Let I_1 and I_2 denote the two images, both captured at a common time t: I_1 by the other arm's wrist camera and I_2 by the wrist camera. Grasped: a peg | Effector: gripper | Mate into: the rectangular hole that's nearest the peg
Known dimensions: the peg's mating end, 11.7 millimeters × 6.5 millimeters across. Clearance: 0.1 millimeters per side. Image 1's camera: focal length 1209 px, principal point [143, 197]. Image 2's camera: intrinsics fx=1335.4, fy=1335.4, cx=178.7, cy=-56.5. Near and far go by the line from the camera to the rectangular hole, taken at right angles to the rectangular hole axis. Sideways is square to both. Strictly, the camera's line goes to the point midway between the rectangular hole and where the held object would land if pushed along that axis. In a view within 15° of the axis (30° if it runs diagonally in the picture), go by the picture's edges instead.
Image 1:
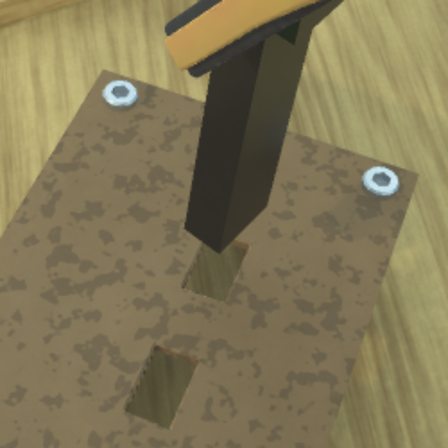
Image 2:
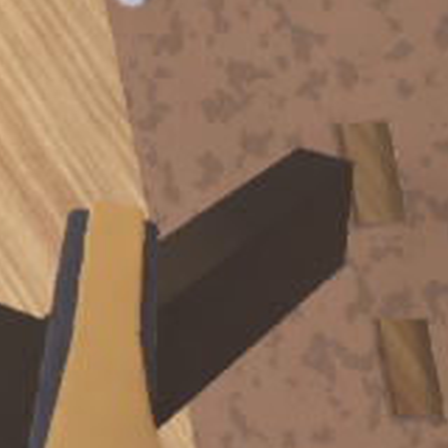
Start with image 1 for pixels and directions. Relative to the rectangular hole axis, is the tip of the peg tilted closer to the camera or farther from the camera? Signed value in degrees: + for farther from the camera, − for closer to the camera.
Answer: 2
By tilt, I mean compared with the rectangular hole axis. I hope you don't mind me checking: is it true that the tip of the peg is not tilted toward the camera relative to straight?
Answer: Yes
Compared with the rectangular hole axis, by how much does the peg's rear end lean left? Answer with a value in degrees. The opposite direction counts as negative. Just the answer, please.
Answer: -1
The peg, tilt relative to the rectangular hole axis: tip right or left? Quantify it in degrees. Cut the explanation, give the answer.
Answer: 1° left
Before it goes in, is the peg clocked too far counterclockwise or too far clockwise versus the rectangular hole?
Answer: clockwise
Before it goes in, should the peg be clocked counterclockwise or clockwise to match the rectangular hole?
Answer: counterclockwise
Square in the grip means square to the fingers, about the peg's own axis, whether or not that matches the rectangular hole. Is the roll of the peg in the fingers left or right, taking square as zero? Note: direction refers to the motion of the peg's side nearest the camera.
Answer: Right
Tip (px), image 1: [225, 217]
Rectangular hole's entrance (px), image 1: [217, 264]
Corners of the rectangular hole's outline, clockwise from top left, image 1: [209, 229], [250, 243], [224, 301], [183, 286]
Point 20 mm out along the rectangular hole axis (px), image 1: [232, 182]
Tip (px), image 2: [322, 205]
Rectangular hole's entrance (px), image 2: [370, 174]
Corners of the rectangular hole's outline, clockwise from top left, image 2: [334, 125], [386, 121], [406, 224], [353, 226]
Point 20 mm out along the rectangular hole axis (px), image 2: [285, 230]
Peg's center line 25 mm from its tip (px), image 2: [203, 296]
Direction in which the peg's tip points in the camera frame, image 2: [0.52, -0.17, 0.84]
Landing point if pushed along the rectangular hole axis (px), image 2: [369, 173]
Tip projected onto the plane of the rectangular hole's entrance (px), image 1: [217, 264]
